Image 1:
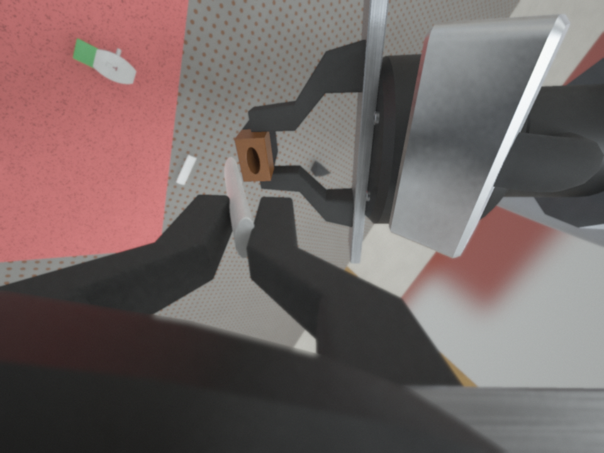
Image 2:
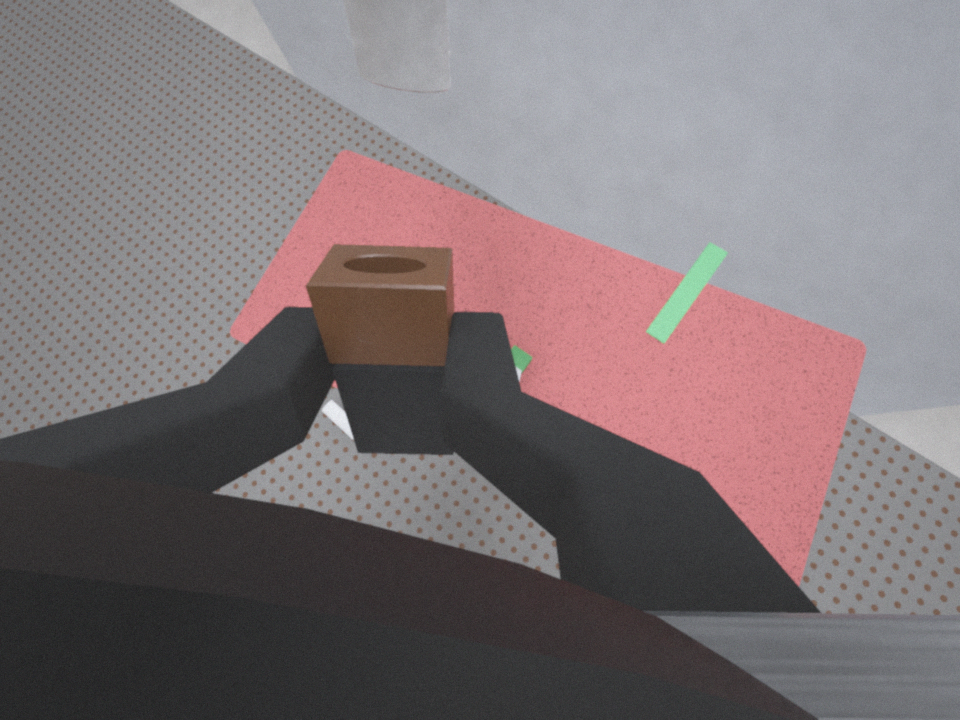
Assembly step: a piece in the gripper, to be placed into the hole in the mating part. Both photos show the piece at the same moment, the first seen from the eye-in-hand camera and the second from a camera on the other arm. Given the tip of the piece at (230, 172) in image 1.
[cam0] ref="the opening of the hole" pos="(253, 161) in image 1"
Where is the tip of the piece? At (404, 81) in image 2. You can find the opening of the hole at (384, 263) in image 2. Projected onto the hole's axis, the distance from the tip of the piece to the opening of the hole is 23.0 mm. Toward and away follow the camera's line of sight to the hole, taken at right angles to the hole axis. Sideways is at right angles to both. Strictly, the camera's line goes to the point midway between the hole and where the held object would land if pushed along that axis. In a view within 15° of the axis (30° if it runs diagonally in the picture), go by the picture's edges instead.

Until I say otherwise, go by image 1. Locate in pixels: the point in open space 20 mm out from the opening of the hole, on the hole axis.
(244, 181)

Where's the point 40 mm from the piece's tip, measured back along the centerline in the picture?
(244, 234)

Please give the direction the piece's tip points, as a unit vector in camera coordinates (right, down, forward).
[-0.32, -0.54, 0.78]

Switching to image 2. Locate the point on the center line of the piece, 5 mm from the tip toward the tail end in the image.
(398, 31)

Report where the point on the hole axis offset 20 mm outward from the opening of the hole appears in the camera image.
(361, 113)

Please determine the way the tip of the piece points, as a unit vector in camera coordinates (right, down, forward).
[-0.04, 0.50, 0.86]

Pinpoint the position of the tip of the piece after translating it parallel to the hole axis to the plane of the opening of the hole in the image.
(420, 254)

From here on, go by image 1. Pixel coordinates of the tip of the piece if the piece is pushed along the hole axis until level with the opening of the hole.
(243, 150)

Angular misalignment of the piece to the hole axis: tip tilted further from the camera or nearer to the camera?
Further

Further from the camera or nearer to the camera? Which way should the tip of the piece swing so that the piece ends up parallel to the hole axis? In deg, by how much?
Nearer, 11°

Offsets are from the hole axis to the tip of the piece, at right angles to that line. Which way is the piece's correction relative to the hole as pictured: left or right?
Right

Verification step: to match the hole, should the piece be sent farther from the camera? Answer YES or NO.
YES

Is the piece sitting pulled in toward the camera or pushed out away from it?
Pulled in toward the camera, 2 mm.

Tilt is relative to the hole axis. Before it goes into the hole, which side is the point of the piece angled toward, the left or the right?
It's angled toward the left.

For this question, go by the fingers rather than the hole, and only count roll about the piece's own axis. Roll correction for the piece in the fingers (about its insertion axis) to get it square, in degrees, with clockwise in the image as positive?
-7°

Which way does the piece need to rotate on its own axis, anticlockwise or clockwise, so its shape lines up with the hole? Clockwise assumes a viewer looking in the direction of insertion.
Anticlockwise
